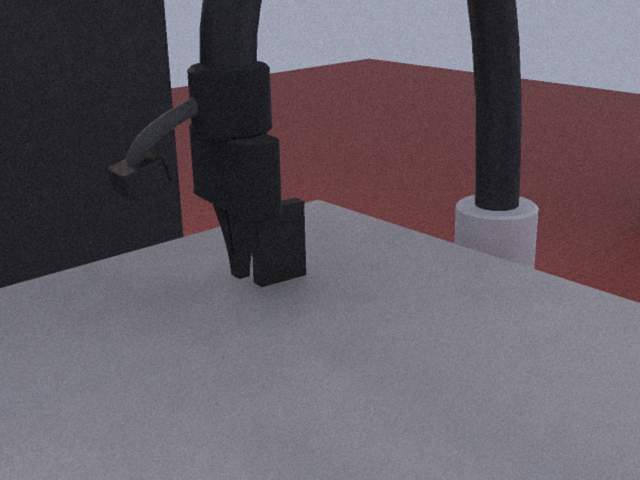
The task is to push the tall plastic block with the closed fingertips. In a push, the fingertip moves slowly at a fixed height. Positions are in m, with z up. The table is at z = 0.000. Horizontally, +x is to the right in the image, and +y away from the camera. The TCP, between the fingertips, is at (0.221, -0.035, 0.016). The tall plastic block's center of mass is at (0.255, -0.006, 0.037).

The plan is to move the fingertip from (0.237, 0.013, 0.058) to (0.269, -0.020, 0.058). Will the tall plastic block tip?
Yes
